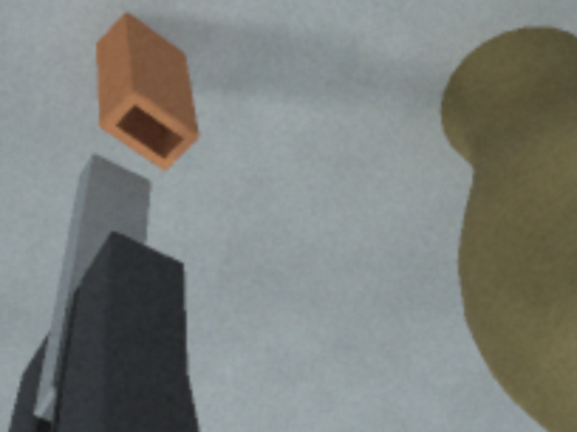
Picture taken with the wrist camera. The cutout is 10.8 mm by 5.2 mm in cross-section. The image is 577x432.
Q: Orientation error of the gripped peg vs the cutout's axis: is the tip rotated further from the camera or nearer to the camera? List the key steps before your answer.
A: If it were straight, the gripped peg would be seen about 34° from end-on
It's seen about 31° from end-on
Its back end leans 34 - 31 = 3° nearer to the camera, so its tip points further from the camera
So: further
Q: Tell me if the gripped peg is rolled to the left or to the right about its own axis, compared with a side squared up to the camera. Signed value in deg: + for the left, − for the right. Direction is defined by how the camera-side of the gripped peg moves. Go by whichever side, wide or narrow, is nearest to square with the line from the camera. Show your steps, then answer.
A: Across its tip, its midline runs from (90, 164) to (141, 188)
Square to the camera, that would run from (87, 172) to (144, 180)
So it's rolled about 21° to the right
So: -21
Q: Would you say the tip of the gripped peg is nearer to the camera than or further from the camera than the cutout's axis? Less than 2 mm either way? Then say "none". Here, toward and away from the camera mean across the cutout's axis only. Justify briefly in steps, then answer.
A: Tip at (115, 176), cutout at (149, 132)
Gap along the axis ≈ 10.1 mm
Pushed straight in, it lands at (113, 142)
Its miss has a component of 7.2 px further from the camera
Scale that way ≈ 5.08 px/mm
Offset = 7.2 / 5.08 = 1.4 mm
So: none
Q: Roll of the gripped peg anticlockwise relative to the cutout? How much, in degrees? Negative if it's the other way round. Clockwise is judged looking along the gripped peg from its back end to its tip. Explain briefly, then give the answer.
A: Across its tip, its midline runs from (90, 164) to (141, 188)
Matched to the cutout, that would run from (93, 159) to (137, 192)
So it's rolled about 12° anticlockwise
So: 12
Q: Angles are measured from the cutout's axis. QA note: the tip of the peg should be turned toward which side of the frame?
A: Left
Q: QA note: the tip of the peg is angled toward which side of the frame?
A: Right
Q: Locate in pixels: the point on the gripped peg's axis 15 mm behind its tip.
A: (108, 226)
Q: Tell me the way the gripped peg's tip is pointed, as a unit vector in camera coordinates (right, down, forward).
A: [0.00, -0.43, 0.90]
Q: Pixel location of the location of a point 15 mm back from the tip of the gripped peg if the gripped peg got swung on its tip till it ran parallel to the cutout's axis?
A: (118, 232)
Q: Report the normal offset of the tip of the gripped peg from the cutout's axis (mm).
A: 6.3 mm
